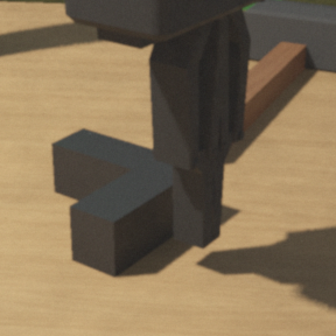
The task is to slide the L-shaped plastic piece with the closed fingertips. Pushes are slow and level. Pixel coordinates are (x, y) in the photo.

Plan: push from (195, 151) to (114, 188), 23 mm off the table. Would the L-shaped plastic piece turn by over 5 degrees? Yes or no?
No
